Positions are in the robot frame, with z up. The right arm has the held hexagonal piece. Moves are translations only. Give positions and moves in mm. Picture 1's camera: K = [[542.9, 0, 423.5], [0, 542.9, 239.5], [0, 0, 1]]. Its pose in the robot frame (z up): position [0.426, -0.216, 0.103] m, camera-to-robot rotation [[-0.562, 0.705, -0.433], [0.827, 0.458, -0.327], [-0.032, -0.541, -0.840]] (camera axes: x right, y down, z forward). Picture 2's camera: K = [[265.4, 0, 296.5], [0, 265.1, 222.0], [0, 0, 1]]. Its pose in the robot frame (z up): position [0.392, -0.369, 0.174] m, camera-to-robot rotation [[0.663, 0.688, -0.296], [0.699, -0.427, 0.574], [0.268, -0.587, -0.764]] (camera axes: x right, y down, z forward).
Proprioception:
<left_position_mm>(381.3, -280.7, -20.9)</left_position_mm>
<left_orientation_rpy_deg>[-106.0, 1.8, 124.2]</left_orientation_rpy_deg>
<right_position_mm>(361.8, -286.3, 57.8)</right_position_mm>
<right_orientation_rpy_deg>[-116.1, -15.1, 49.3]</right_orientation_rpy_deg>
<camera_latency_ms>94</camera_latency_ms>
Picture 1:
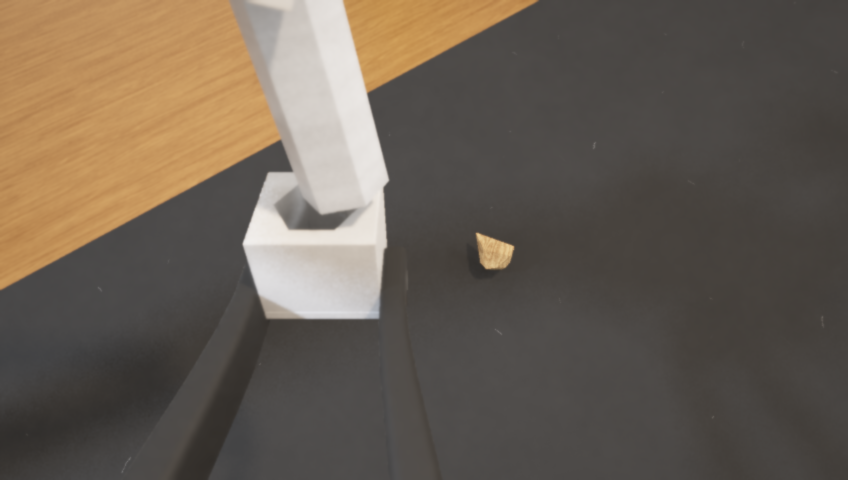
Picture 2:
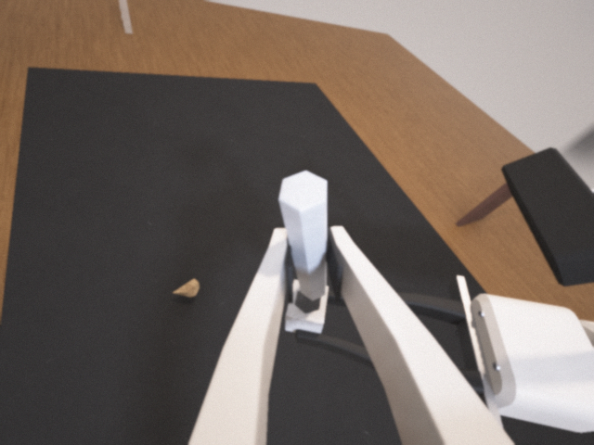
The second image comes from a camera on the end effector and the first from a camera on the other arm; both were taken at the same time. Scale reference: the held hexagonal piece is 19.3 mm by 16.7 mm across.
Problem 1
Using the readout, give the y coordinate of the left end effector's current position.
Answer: -280.7

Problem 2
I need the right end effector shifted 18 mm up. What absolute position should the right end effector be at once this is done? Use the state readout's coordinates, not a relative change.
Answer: (361.8, -286.3, 75.8)

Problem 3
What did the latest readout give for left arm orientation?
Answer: [-106.0, 1.8, 124.2]
